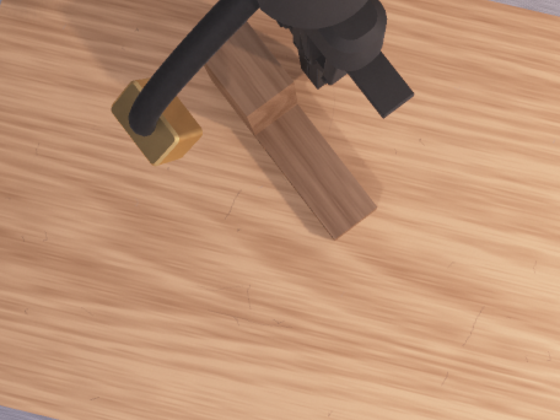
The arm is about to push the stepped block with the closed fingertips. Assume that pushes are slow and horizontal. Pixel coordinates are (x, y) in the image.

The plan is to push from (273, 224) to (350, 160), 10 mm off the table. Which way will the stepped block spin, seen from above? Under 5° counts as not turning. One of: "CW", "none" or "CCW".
CCW
